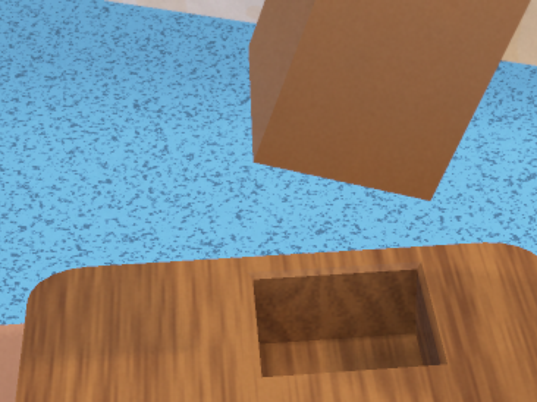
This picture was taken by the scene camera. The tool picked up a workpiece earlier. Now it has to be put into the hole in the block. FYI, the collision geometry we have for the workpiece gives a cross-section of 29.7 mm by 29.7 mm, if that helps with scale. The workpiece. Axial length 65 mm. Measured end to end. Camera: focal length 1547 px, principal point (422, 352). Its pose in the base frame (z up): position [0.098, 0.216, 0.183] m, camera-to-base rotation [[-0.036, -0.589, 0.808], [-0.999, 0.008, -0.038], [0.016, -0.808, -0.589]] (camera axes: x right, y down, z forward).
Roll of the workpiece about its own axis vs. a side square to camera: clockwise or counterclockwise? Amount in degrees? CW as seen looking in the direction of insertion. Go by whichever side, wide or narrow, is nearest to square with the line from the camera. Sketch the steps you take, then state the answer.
Across its lower end, its midline runs from (250, 102) to (421, 141)
Square to the camera, that would run from (254, 85) to (420, 158)
So it's rolled about 18° counterclockwise
Answer: Counterclockwise, 18°
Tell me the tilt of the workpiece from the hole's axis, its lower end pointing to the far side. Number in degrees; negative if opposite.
+11
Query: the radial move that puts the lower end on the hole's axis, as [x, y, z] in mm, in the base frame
[-0.4, -0.4, 0.0]
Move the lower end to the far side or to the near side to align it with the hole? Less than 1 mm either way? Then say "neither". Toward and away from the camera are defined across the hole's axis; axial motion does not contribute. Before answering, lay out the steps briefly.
Lower end at (337, 122), hole at (343, 316)
Gap along the axis ≈ 38.7 mm
Pushed straight in, it lands at (341, 315)
Its miss has a component of 1.3 px to the far side
Scale that way ≈ 3.18 px/mm
Offset = 1.3 / 3.18 = 0.4 mm
Answer: neither
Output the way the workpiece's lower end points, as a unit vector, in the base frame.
[0.17, 0.33, -0.93]
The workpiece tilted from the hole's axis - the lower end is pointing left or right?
Left
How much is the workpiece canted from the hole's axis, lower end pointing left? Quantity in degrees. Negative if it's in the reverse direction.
+19
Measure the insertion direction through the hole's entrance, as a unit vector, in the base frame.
[0.00, 0.00, -1.00]
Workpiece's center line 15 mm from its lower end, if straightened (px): (336, 37)
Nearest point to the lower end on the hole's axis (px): (339, 123)
